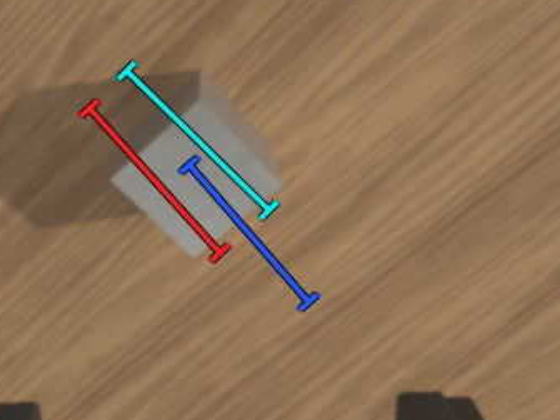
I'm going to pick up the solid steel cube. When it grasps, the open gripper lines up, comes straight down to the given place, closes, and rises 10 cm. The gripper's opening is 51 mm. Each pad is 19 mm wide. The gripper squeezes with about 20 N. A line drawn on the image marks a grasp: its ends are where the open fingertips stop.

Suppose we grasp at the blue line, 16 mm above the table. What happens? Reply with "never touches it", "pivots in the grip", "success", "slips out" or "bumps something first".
bumps something first
